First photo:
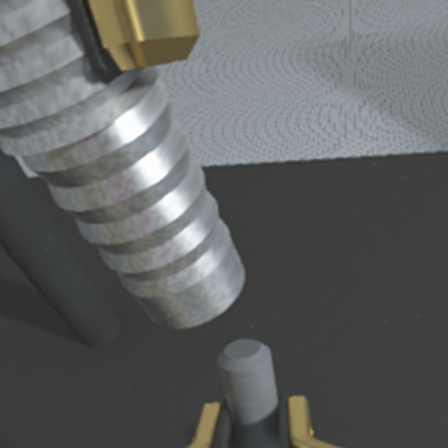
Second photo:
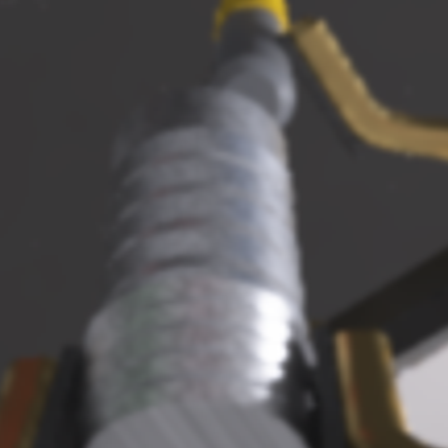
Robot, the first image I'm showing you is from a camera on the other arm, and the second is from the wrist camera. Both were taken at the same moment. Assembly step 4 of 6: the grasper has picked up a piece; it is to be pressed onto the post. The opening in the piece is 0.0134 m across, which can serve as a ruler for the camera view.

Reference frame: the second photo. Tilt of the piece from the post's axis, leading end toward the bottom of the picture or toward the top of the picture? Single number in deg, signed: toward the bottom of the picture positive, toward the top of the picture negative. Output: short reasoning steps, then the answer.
Leading end at [199, 156]
30 mm back along its center line: [201, 326]
If it were straight, that would be at [185, 239]
The difference has a component of 95.3 px toward the bottom of the picture
At about 8.71 px/mm, that's 95.3 / 8.71 = 10.9 mm
Its tail end leans asin(10.9 / 30) = 21° that way, so its leading end points toward the top of the picture
Answer: -21
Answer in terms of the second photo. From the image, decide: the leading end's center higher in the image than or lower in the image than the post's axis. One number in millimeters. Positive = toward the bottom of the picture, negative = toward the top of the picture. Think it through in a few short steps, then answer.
Leading end at [199, 156], post at [250, 102]
Gap along the axis ≈ 15.2 mm
Pushed straight on, it lands at [205, 126]
Its miss has a component of 24.2 px toward the bottom of the picture
Scale that way ≈ 6.87 px/mm
Offset = 24.2 / 6.87 = 3.5 mm
Answer: +3.5
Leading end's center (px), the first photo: [195, 288]
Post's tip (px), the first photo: [242, 348]
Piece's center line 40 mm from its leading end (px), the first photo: [56, 59]
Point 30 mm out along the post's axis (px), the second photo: [249, 163]
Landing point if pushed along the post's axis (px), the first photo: [211, 350]
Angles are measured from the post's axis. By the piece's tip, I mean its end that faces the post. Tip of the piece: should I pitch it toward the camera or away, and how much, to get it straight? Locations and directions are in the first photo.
Toward, 17°
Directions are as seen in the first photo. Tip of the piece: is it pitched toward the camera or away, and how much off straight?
Away, 17°
